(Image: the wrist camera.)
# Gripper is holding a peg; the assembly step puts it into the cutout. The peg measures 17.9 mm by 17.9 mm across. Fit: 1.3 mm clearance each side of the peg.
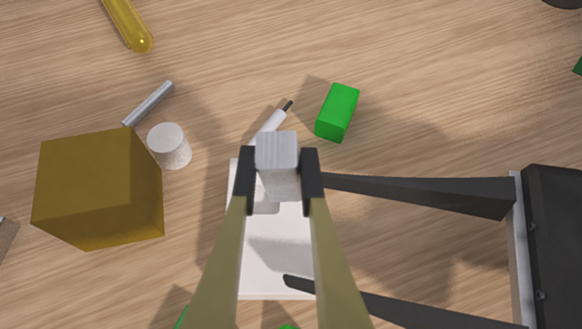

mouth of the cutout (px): [263, 199]
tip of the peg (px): [285, 186]
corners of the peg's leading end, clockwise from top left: [269, 171], [302, 170], [302, 201], [269, 202]
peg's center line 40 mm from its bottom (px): [277, 153]
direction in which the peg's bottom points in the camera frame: [0.08, 0.41, 0.91]
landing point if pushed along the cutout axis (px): [287, 210]
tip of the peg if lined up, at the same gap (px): [259, 173]
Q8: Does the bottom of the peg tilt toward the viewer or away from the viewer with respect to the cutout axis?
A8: away
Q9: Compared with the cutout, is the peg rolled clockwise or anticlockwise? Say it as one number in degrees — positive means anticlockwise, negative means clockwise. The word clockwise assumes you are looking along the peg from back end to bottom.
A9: 0
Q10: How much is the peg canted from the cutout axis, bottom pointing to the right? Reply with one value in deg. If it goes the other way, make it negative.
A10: 5
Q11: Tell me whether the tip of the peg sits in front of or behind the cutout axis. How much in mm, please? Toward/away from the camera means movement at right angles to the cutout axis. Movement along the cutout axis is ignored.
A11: in front, 9.2 mm
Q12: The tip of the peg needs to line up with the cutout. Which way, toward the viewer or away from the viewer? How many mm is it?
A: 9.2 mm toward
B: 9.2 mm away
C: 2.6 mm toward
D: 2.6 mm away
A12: B
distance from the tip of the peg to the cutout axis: 16.4 mm
